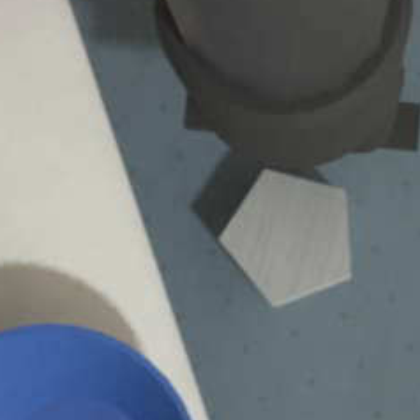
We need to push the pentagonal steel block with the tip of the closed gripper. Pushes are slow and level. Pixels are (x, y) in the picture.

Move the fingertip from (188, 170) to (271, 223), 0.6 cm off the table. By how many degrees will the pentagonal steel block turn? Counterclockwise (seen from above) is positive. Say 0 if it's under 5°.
0
